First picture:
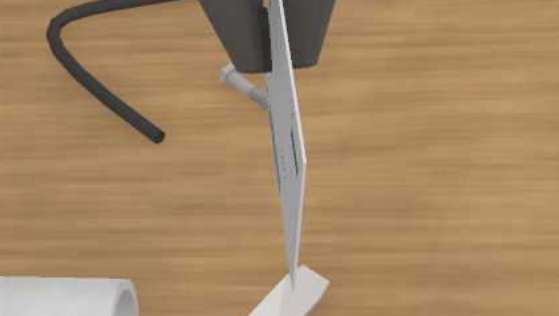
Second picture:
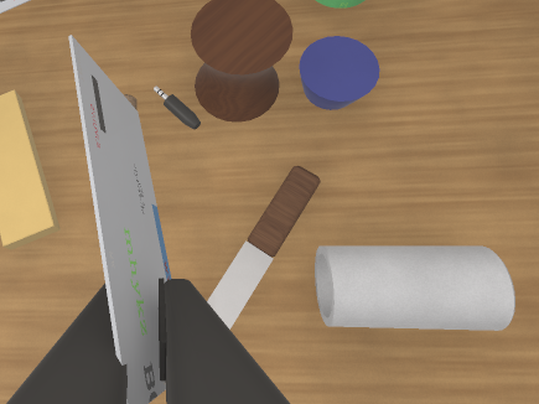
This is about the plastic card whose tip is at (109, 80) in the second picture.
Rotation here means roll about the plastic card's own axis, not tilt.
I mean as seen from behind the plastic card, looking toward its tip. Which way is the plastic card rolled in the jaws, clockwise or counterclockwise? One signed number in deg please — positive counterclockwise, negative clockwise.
17

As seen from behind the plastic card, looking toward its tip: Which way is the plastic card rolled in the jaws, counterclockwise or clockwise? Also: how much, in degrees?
Counterclockwise, 17°

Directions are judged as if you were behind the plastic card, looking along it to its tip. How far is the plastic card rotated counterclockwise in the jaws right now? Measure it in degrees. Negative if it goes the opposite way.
17

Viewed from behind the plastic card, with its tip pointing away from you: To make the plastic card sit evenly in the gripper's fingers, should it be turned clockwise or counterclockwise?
Clockwise
